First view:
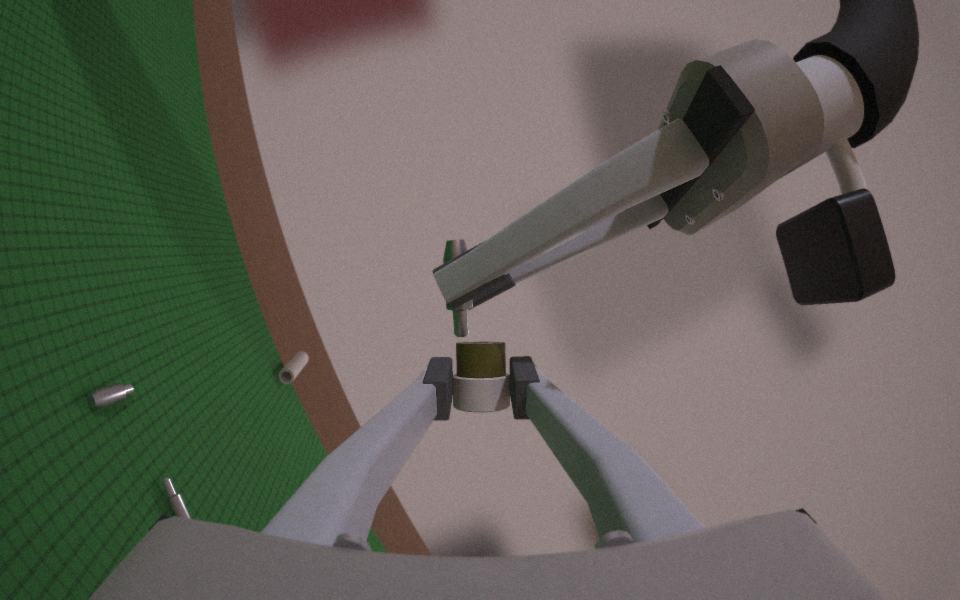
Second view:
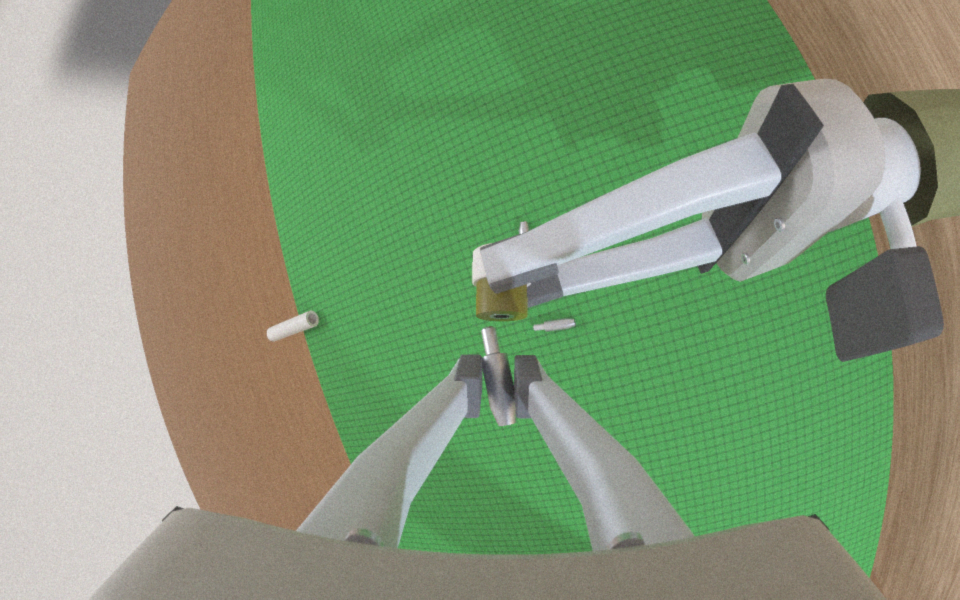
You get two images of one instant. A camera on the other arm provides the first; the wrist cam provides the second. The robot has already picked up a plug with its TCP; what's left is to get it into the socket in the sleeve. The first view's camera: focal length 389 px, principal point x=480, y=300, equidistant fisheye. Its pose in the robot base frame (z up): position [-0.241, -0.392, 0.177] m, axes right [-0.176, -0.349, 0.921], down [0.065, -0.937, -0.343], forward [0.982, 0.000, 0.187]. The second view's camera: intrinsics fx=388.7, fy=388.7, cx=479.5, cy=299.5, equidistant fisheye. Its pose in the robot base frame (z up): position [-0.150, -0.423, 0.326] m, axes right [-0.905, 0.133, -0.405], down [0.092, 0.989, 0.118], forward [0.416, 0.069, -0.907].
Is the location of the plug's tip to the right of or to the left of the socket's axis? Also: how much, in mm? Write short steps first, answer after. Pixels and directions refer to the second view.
Tip at x=487, y=327, socket at x=501, y=316
Gap along the axis ≈ 2.4 mm
Pushed straight in, it lands at x=488, y=321
Its miss has a component of 13.6 px left
Scale that way ≈ 2.73 px/mm
Offset = 13.6 / 2.73 = 5.0 mm
=> left, 5.0 mm
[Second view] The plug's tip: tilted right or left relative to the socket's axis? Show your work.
Tip at x=487, y=327
30 mm back along its center line: x=503, y=406
If it were straight, that would be at x=486, y=407
The difference has a component of 17.0 px right
At about 2.74 px/mm, that's 17.0 / 2.74 = 6.2 mm
Its tail end leans asin(6.2 / 30) = 12° that way, so its tip points left
=> left
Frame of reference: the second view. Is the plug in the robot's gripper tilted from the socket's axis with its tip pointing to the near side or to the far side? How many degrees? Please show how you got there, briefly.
If it were straight, the plug would be seen about 80° from end-on
It's seen about 80° from end-on
Its tail end leans 80 - 80 = 0°
=> 0 degrees
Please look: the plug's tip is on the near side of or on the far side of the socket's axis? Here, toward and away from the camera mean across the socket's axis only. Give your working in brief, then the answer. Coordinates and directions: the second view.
The second view: tip at x=487, y=327, socket at x=501, y=316
The first view: tip at x=461, y=336, socket at x=480, y=342
Let g be the gap along the axis, d the offset away from the second view's camera, and s the offset to the right in the second view
s ≈ -5.0 mm
In the second view it looks 4.1 mm out along the axis: 0.98 g + 0.21 d = 4.1
In the first view it looks -7.5 mm across the axis (right is positive): -0.97 d - 0.22 s = -7.5
Solving: g = 2.3 mm, d = 8.9 mm
=> far side
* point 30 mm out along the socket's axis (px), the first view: x=479, y=262
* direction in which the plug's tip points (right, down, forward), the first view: [0.06, 0.99, 0.14]
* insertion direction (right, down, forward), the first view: [0.01, 1.00, -0.06]
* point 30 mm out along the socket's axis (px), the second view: x=501, y=401
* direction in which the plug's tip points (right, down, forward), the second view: [-0.19, -0.95, 0.25]
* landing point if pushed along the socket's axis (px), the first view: x=461, y=342
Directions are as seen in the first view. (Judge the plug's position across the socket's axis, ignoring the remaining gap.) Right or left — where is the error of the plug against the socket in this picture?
Left
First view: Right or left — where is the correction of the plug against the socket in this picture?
Right
